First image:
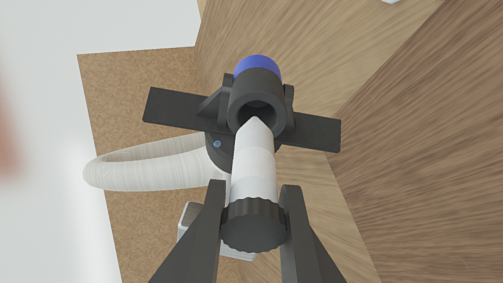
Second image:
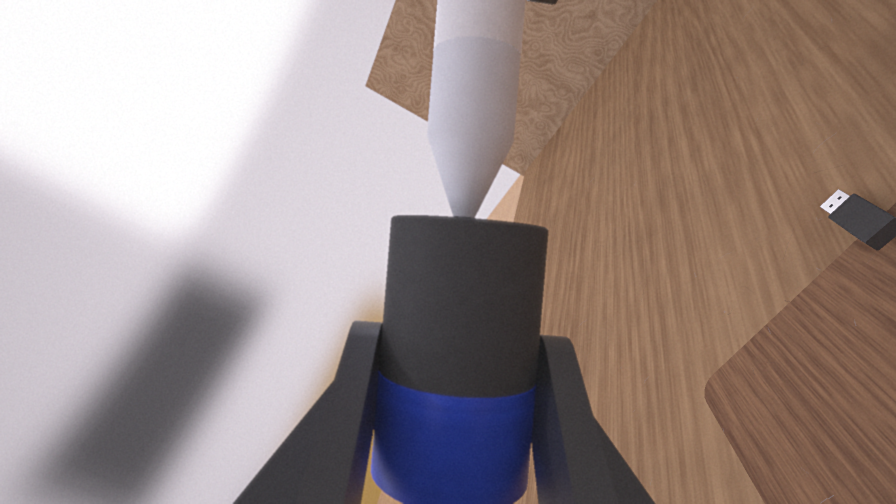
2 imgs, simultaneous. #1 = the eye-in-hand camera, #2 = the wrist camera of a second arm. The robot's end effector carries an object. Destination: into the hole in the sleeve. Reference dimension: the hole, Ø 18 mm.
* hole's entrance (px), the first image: x=257, y=119
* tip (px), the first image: x=254, y=120
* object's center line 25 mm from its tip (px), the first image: x=254, y=157
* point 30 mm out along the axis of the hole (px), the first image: x=257, y=164
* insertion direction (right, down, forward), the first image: [0.02, -0.61, 0.79]
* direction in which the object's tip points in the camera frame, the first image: [0.02, -0.61, 0.79]
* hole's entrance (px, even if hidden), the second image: x=469, y=222
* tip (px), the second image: x=463, y=217
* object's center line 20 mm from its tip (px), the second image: x=473, y=102
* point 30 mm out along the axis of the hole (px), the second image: x=483, y=51
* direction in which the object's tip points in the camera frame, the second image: [-0.08, 1.00, 0.01]
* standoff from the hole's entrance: 1 mm
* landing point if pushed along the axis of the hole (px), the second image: x=463, y=222
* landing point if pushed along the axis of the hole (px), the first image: x=254, y=118
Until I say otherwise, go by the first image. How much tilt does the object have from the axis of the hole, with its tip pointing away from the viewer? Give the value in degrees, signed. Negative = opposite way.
0.0
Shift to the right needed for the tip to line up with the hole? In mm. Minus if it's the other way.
1
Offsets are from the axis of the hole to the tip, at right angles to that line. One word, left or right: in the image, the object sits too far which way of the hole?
left
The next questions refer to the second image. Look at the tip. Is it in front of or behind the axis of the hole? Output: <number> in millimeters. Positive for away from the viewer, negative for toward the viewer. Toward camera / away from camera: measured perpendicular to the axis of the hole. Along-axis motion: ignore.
0
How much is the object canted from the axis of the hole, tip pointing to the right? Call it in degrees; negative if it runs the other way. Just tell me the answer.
0.0
